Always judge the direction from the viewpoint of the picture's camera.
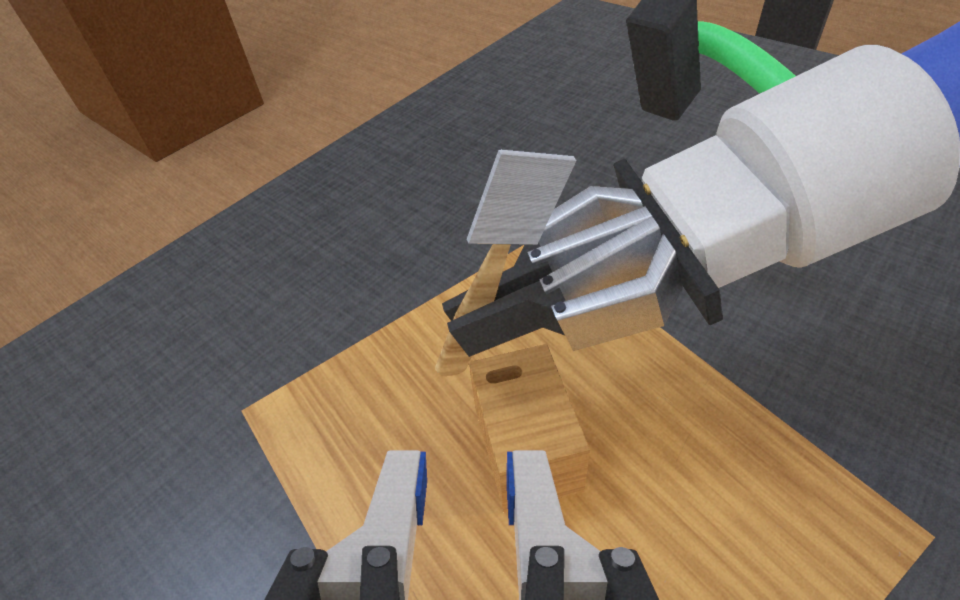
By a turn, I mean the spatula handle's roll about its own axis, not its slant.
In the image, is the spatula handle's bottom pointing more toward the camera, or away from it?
Away
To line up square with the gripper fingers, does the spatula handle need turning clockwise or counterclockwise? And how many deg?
Clockwise, 6 deg
